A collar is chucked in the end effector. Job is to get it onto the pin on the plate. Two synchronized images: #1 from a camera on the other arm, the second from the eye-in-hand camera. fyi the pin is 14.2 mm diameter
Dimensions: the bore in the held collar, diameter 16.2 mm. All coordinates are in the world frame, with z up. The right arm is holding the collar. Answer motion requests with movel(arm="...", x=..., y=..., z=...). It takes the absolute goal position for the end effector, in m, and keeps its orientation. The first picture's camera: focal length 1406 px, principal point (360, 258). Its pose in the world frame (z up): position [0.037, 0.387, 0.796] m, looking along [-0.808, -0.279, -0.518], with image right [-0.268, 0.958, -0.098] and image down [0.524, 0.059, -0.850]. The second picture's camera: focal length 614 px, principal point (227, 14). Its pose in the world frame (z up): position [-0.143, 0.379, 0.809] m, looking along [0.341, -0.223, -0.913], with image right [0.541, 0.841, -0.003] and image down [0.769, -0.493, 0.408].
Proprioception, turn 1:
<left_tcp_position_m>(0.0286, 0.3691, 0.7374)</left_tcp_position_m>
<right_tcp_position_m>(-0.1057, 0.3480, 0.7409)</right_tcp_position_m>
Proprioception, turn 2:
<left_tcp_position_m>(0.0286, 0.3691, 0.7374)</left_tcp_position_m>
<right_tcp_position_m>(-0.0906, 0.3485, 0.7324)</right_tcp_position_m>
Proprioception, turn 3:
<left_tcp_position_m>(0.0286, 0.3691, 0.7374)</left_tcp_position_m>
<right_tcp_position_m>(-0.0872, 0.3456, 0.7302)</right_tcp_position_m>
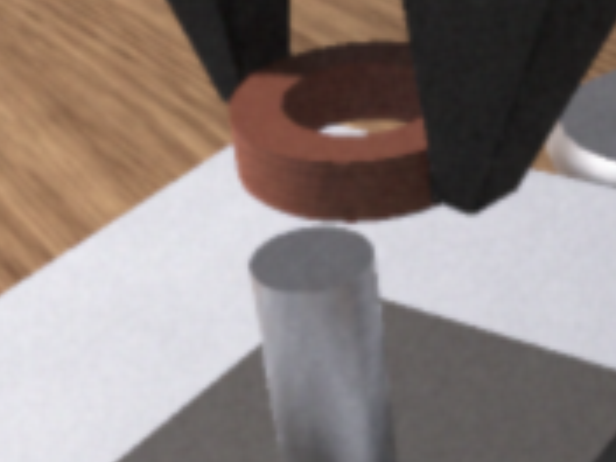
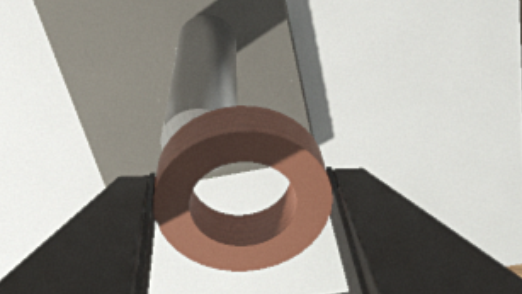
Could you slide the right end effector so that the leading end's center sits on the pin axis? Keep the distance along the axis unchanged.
movel(arm="right", x=-0.0883, y=0.3376, z=0.7302)

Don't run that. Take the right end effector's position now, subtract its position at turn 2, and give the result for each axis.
(0.0034, -0.0029, -0.0022)
